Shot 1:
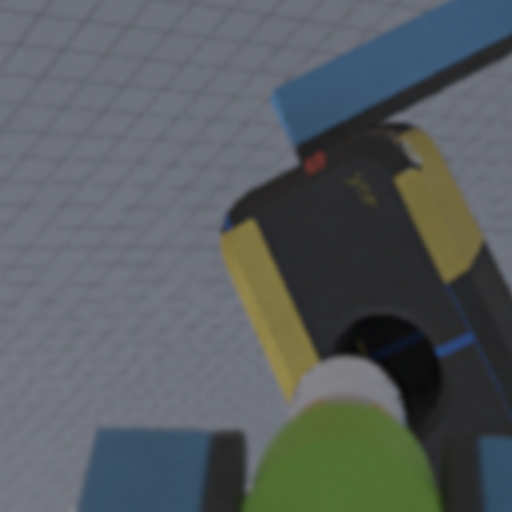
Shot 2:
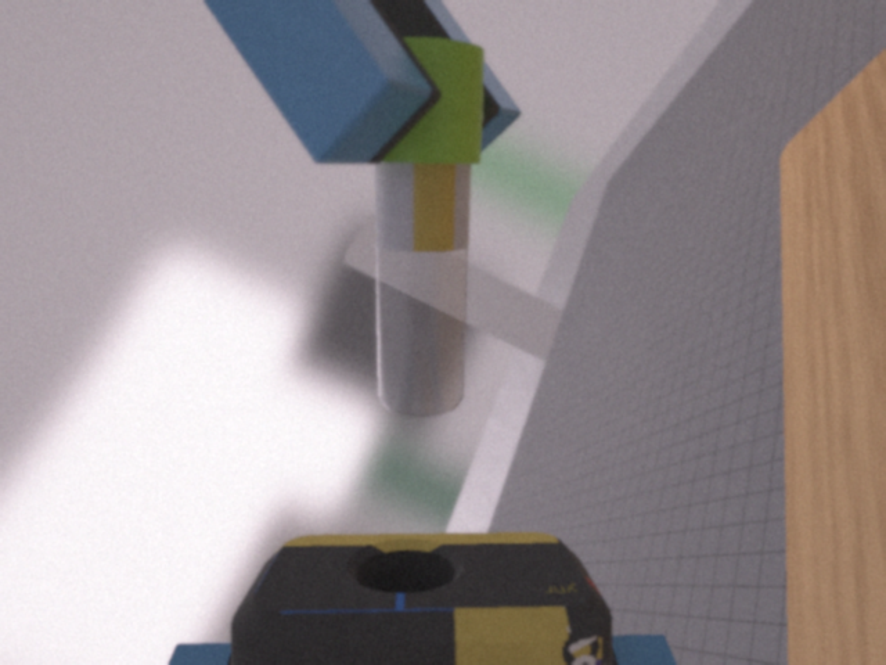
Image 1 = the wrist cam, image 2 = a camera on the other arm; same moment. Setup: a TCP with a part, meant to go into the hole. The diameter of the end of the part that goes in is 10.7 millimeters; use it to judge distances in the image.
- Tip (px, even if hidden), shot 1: [345, 417]
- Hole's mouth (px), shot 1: [382, 378]
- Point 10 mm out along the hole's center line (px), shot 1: [364, 406]
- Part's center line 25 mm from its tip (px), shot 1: [343, 489]
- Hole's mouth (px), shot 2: [405, 563]
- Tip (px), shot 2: [421, 400]
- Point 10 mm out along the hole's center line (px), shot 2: [405, 487]
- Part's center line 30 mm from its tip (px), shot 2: [423, 148]
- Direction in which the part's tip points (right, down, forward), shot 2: [-0.02, 0.96, 0.29]
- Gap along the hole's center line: 21.7 mm
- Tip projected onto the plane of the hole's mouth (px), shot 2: [421, 569]
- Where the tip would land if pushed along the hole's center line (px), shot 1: [387, 353]
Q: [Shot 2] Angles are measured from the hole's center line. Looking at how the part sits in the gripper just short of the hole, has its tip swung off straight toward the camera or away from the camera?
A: Its tip has swung 13.7° away from the camera.
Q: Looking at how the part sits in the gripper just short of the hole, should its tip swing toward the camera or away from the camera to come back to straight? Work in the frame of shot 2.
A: Its tip should swing 13.7° toward the camera.
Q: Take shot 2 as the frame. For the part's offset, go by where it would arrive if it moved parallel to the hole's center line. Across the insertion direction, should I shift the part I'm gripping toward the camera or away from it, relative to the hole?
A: I should shift it away from the camera.
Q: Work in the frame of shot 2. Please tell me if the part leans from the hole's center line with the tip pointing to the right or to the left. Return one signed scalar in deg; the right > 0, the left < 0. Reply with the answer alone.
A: -0.2
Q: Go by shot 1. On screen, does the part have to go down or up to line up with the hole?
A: Down
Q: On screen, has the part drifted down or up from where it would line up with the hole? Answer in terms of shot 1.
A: Up
